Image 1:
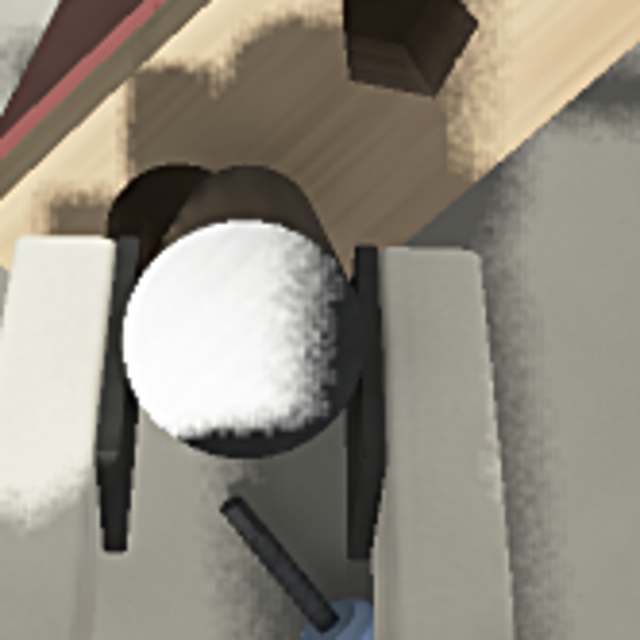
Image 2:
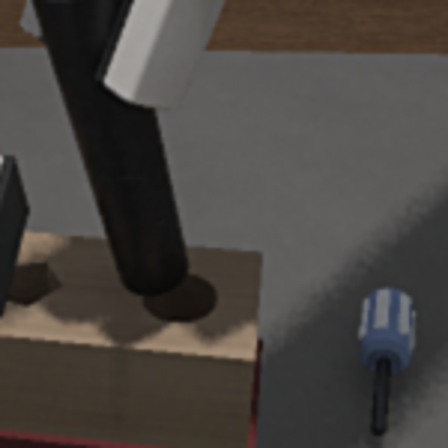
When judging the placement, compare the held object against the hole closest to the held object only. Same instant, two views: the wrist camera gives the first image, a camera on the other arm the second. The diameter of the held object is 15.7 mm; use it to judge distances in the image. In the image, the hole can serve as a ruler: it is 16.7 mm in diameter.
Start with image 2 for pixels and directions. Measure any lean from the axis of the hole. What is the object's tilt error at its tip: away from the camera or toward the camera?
The tip is off by 9.8° away from the camera.

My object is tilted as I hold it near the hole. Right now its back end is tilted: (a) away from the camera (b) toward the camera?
b

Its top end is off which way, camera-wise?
Toward the camera.

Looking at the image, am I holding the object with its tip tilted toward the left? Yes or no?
No

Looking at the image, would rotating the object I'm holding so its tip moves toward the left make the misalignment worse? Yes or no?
No

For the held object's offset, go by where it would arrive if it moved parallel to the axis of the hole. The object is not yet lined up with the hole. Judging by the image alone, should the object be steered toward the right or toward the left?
Toward the right

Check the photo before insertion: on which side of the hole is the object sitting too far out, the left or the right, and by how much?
The left, 6 mm

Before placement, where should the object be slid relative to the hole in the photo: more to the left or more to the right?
It should be slid more to the right.

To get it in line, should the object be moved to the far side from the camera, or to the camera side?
To the camera side, 5 mm.
